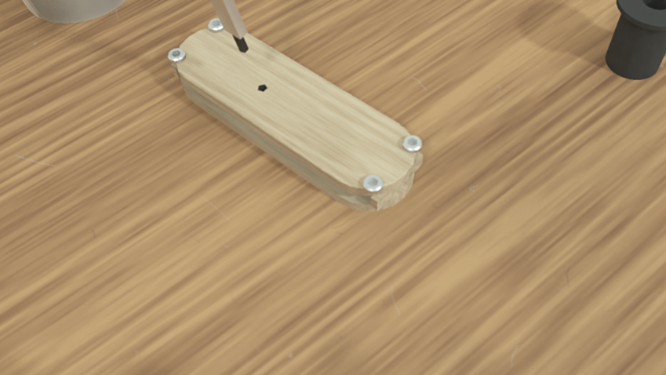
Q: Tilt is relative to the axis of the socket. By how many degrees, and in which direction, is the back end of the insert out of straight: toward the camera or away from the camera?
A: 4.0°, toward the camera
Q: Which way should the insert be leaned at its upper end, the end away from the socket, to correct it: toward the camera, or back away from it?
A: Back away from it
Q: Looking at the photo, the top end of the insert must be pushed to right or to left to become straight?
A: right
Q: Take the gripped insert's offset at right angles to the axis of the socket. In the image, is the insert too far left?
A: Yes
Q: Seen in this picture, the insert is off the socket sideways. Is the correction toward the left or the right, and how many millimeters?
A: Toward the right, 3.4 mm
